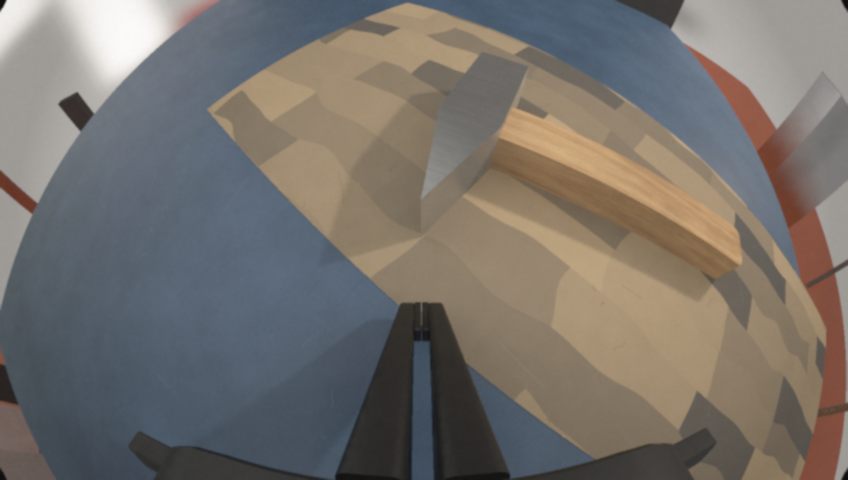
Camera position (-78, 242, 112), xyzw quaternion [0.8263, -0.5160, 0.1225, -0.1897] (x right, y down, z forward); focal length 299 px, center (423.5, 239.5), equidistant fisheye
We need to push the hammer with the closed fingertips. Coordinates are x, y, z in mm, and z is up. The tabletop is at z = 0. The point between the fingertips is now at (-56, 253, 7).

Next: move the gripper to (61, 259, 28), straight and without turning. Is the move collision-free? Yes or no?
No

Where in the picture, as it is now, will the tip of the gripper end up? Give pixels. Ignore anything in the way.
(511, 81)

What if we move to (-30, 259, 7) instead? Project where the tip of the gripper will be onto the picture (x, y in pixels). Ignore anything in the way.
(436, 243)

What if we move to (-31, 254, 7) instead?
(447, 248)

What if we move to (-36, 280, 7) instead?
(381, 233)
